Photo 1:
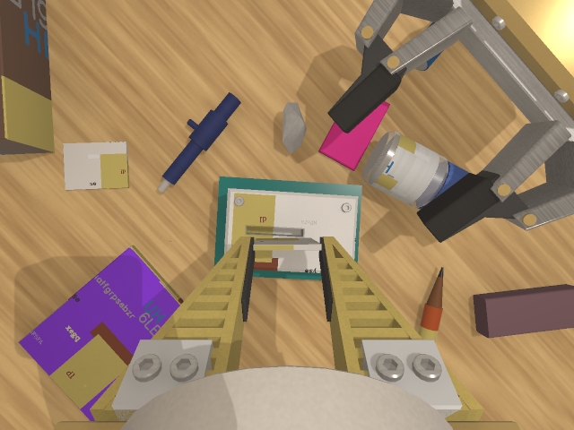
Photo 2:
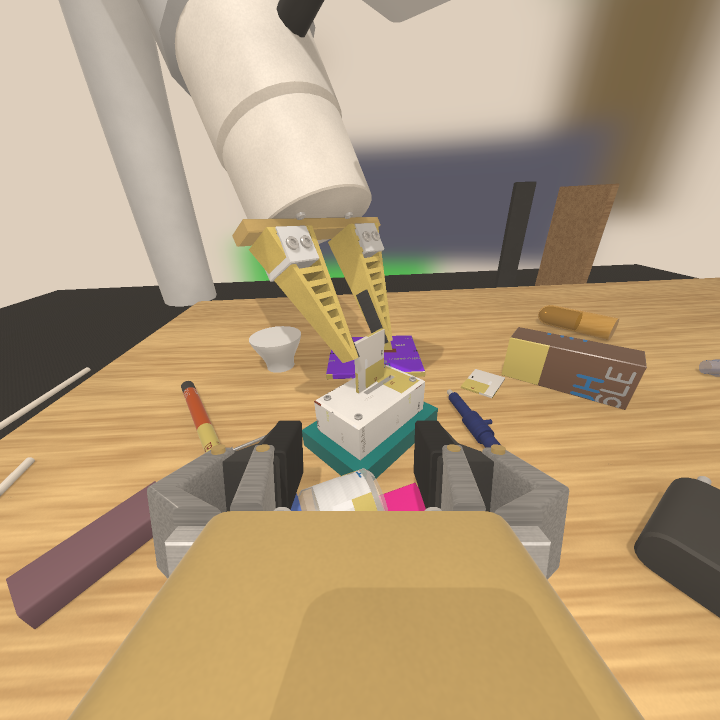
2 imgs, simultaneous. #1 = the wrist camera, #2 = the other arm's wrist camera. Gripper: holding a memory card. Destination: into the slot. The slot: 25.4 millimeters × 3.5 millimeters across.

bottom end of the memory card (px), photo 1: [283, 240]
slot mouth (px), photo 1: [274, 231]
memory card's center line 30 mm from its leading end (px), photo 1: [287, 246]
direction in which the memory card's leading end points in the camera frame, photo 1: [-0.05, -0.01, 1.00]
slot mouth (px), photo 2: [379, 383]
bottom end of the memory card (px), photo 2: [370, 384]
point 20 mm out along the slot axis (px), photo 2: [379, 354]
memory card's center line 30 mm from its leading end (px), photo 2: [369, 338]
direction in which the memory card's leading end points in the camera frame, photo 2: [0.04, 0.87, 0.48]
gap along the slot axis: 0 mm
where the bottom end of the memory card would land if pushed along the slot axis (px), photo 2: [370, 384]
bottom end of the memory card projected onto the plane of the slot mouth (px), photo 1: [283, 240]
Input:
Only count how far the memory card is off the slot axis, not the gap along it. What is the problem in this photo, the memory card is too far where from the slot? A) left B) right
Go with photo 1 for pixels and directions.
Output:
B
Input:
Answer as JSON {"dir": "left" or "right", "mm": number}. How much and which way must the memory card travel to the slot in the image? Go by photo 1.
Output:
{"dir": "left", "mm": 4}
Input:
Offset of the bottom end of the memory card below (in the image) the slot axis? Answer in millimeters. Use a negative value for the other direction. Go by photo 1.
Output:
+4
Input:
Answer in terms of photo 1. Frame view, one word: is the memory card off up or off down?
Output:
down
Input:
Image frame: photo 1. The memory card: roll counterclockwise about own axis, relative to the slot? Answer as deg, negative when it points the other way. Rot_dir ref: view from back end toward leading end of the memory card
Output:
+3
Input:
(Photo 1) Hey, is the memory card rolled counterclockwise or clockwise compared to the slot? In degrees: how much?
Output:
counterclockwise, 3°
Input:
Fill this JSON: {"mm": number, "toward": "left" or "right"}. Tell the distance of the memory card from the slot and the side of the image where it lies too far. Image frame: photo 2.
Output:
{"mm": 5, "toward": "left"}
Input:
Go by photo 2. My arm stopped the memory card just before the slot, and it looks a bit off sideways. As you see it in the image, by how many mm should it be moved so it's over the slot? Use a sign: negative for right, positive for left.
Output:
-5 mm
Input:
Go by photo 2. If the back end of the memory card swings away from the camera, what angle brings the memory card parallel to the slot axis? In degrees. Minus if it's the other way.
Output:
0
